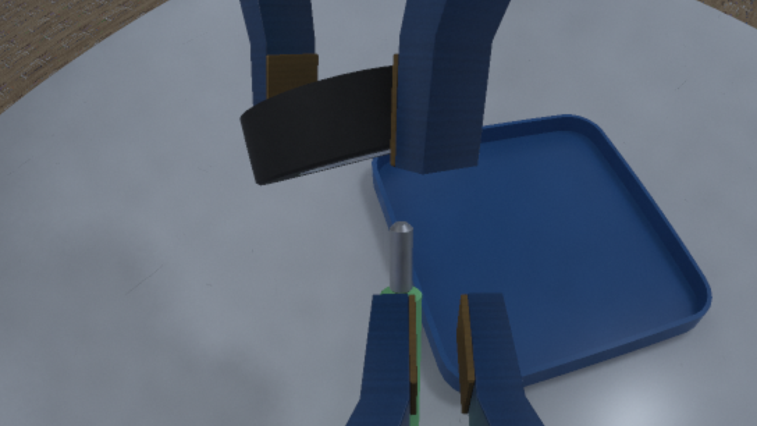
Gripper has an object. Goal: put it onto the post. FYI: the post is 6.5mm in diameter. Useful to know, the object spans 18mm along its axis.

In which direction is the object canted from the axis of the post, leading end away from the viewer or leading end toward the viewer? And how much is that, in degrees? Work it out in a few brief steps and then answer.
If it were straight, the object would be seen about 78° from end-on
It's seen about 92° from end-on
Its back end leans 92 - 78 = 14° away from the viewer, so its leading end points toward the viewer
Answer: toward, 14°
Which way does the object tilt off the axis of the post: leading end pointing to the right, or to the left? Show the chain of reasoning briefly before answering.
Leading end at (356, 159)
10 mm back along its center line: (347, 122)
If it were straight, that would be at (356, 121)
The difference has a component of 9.0 px to the left
At about 3.89 px/mm, that's 9.0 / 3.89 = 2.3 mm
Its back end leans asin(2.3 / 10) = 13° that way, so its leading end points to the right
Answer: right
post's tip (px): (401, 223)
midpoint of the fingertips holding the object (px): (347, 145)
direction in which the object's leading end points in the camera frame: [0.23, 0.94, 0.24]
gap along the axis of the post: 18.4 mm
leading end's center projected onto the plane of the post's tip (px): (358, 226)
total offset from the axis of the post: 12.0 mm
